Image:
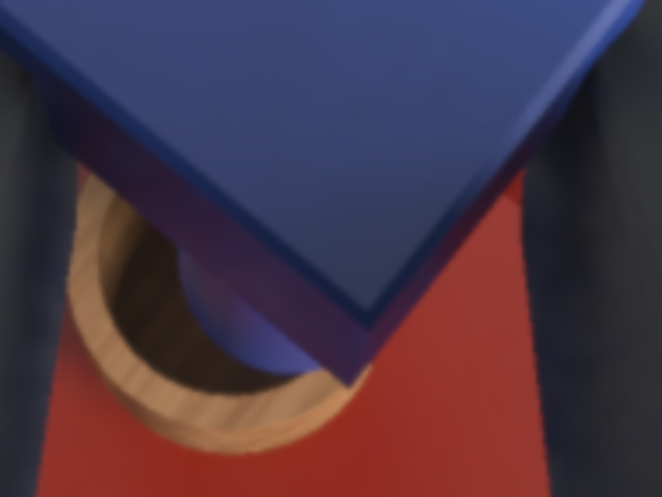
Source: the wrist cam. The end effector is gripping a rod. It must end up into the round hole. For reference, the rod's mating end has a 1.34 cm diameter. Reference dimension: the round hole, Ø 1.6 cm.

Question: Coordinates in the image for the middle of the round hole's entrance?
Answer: [232, 256]

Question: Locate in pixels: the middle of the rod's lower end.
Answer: [292, 255]

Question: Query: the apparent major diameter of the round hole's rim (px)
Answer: 274 px

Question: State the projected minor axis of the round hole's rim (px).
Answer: 268 px

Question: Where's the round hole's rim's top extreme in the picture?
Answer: [234, 123]

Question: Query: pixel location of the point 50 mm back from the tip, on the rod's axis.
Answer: [325, 9]

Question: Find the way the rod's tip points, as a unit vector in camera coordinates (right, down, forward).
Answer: [-0.03, 0.42, 0.91]

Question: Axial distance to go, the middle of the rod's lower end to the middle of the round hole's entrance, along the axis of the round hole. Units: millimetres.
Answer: Can't tell exactly when looking along the axis: roughly 0 to 10 mm. A side view would settle it.

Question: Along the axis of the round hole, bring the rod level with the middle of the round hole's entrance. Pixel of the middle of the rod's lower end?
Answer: [292, 260]

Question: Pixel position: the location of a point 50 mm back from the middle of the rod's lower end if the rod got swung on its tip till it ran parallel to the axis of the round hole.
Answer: [316, 15]

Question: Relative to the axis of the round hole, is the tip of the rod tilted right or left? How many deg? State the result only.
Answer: 0°

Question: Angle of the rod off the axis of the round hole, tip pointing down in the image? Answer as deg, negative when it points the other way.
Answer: 0

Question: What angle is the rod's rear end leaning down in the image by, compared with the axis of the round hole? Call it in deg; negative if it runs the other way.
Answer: 0

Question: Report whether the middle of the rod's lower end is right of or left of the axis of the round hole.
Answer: Right
